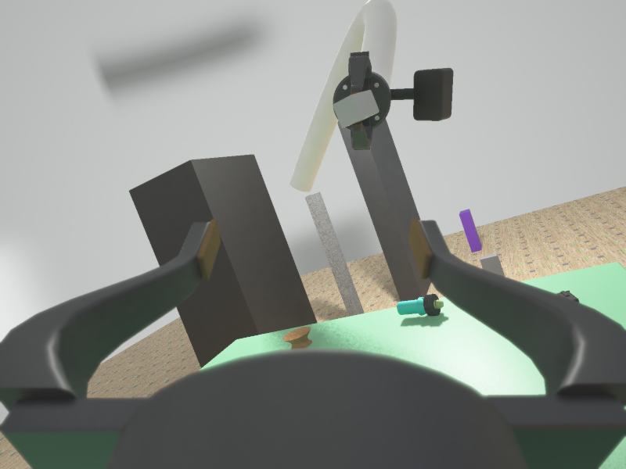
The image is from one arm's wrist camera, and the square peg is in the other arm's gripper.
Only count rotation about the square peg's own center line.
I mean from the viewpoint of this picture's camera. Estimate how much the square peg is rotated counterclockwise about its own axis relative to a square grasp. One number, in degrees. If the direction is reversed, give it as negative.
23
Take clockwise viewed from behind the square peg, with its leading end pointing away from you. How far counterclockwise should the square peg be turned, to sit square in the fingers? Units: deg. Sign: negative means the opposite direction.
23
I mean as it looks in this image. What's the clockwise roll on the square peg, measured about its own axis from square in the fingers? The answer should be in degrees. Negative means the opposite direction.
-23
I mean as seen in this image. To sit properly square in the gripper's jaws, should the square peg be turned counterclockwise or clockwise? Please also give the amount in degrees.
Clockwise, 23 degrees
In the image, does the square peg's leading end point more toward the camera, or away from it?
Toward
